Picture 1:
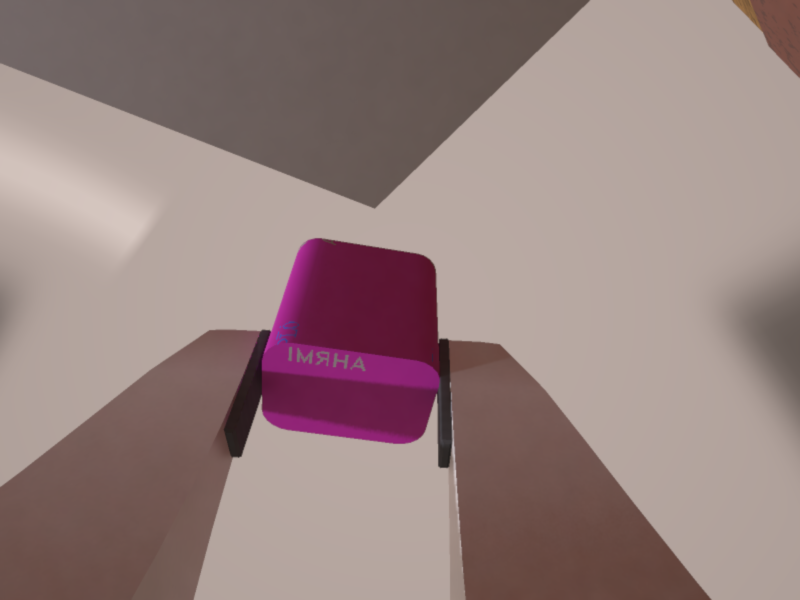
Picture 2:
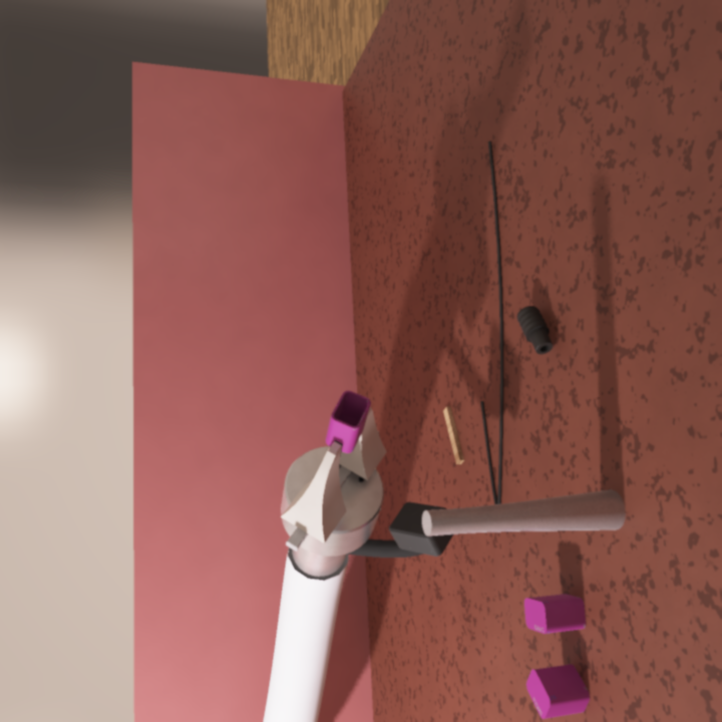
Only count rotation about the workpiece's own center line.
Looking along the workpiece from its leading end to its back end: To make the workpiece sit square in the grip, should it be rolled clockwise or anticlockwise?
clockwise
